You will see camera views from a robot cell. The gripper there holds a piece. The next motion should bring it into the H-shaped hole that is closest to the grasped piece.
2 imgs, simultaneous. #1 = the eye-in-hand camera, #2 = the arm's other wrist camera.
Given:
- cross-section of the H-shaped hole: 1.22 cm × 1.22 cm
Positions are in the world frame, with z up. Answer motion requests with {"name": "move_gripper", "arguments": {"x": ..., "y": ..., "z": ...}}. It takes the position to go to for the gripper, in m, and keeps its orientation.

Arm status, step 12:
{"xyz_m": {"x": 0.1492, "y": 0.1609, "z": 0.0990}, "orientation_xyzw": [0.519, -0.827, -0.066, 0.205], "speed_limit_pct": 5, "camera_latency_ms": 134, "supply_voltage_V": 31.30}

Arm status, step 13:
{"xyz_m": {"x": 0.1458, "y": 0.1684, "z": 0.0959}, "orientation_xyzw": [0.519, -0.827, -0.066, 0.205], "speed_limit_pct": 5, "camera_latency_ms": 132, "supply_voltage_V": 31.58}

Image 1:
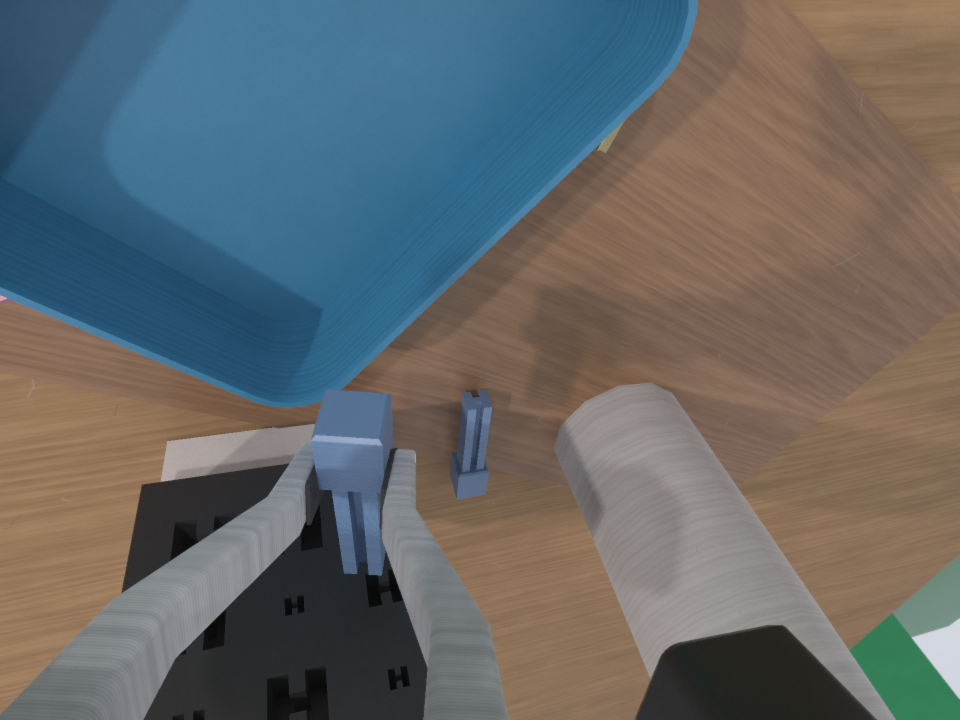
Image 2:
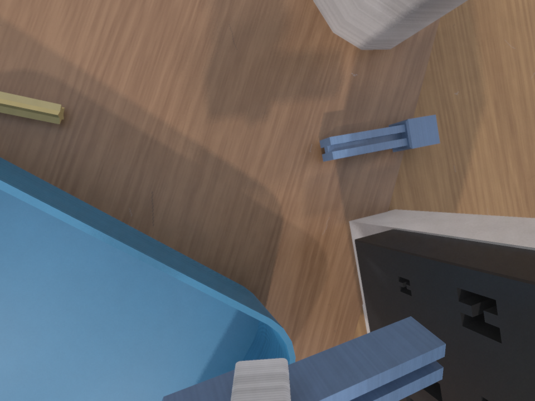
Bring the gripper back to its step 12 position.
{"name": "move_gripper", "arguments": {"x": 0.1492, "y": 0.1609, "z": 0.0990}}
